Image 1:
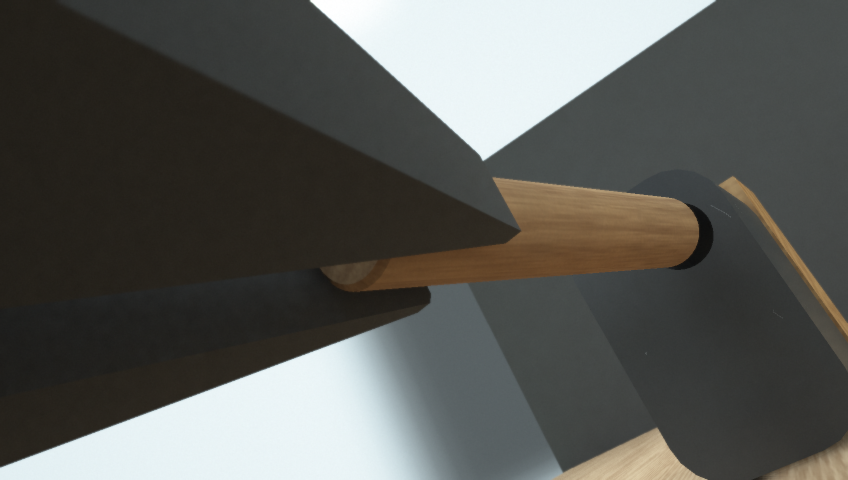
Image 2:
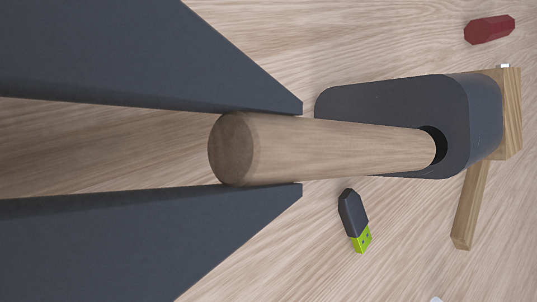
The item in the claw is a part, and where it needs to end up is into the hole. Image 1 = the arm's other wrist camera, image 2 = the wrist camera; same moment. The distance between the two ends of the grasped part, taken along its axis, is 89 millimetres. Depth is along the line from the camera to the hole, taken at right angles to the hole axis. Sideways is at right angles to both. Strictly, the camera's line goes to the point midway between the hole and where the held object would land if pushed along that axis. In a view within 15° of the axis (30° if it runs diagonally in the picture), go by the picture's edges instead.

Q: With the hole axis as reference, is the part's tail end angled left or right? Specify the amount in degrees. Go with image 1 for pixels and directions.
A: left, 8°
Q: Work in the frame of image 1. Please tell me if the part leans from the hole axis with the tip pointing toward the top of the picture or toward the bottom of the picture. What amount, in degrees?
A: up, 4°
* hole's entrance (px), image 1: [677, 236]
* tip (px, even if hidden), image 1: [665, 232]
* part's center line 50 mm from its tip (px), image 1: [534, 230]
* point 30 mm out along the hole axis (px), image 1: [636, 223]
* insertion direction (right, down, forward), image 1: [0.57, 0.07, 0.82]
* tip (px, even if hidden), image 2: [415, 149]
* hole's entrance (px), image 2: [426, 145]
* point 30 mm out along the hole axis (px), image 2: [391, 158]
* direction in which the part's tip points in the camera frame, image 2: [0.67, 0.00, 0.74]
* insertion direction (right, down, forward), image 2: [0.67, -0.15, 0.72]
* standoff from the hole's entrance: 10.4 mm
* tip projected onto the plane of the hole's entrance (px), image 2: [426, 145]
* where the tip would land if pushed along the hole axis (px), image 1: [677, 236]
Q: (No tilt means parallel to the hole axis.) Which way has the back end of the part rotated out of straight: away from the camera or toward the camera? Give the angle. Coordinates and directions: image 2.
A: Toward the camera, 4°
